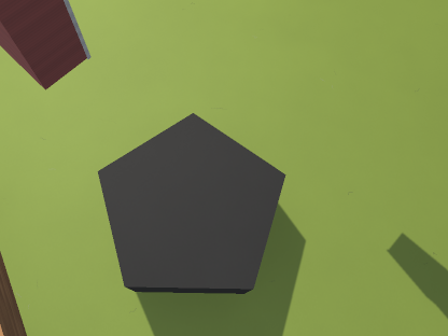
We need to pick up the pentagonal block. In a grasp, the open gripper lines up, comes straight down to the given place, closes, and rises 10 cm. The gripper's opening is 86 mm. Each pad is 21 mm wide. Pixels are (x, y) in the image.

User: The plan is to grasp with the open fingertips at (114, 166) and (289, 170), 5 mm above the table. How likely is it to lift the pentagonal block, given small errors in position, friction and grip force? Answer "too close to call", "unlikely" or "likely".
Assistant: too close to call
